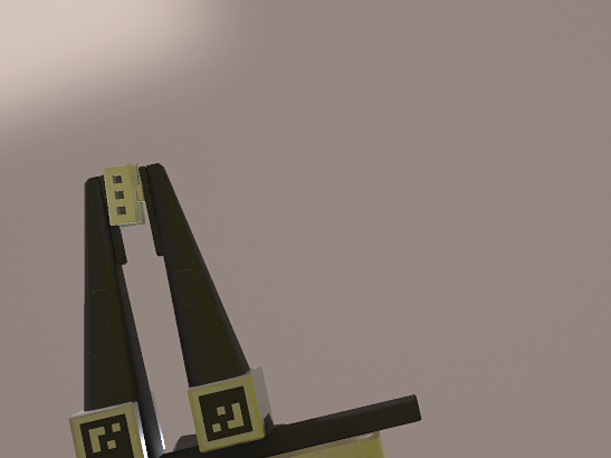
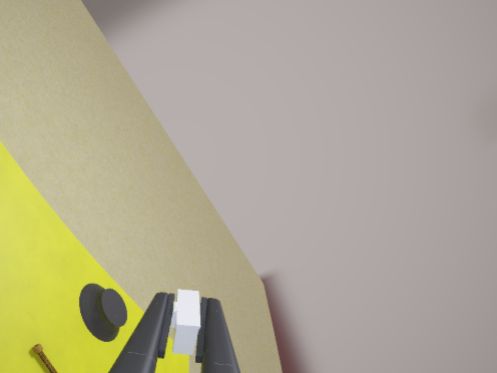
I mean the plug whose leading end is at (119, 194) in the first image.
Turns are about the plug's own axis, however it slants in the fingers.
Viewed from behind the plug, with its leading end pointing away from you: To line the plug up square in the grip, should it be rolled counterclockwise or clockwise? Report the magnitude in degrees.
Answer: 5° clockwise
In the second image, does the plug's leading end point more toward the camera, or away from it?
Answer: Away
